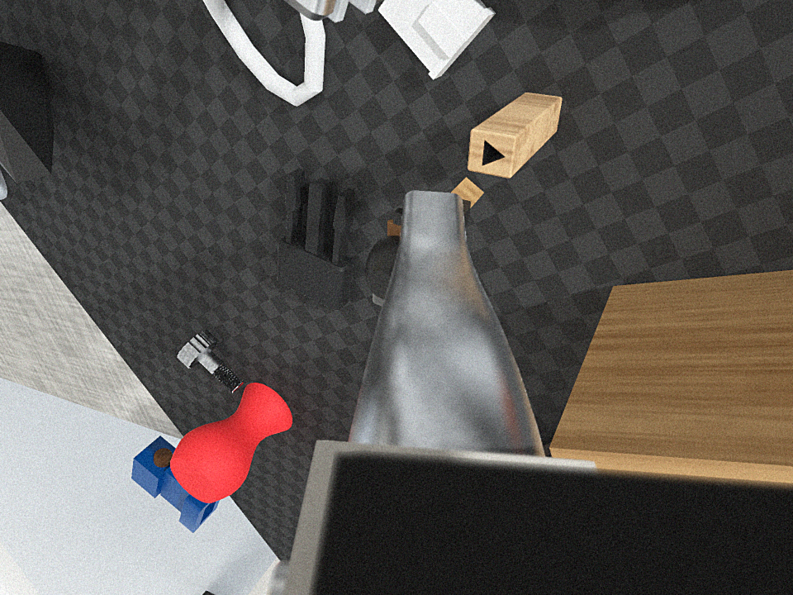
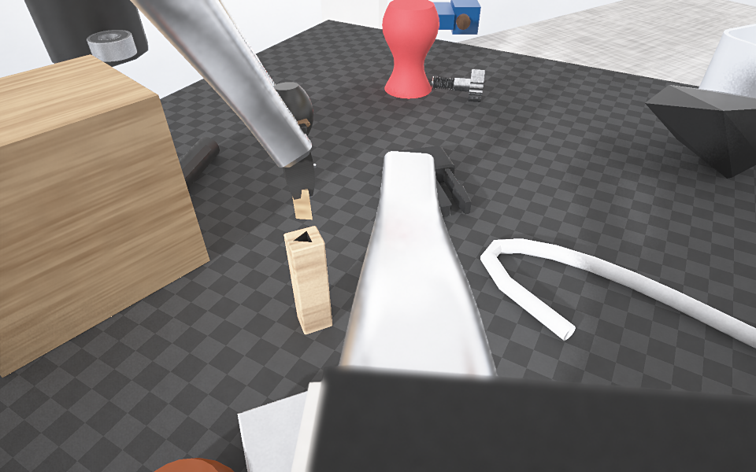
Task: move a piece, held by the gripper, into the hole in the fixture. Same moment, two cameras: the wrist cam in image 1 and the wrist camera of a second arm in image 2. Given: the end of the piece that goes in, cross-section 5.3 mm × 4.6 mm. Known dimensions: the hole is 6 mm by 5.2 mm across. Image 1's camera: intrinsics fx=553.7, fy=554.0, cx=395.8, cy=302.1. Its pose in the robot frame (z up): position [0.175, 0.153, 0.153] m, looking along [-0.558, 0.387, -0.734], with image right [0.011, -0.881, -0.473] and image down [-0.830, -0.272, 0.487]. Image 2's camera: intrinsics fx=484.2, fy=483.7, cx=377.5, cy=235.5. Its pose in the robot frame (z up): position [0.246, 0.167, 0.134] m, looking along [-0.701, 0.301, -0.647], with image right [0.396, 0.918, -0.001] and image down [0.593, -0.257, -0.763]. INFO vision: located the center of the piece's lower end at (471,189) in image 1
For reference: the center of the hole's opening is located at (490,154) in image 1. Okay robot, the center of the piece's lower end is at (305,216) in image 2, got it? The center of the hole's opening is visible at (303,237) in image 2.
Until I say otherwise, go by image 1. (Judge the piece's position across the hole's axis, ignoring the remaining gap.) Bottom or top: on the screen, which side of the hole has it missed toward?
bottom
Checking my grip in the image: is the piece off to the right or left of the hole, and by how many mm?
Left, 3.2 mm
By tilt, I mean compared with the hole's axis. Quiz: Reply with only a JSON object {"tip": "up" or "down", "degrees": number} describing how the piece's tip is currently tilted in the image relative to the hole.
{"tip": "up", "degrees": 4.2}
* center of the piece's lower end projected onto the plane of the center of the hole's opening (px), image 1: (473,187)
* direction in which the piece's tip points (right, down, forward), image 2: [0.03, 0.80, 0.60]
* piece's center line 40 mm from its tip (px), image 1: (386,281)
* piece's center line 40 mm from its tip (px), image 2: (286,91)
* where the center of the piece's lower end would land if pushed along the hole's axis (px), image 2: (306,219)
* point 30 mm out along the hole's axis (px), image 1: (432,203)
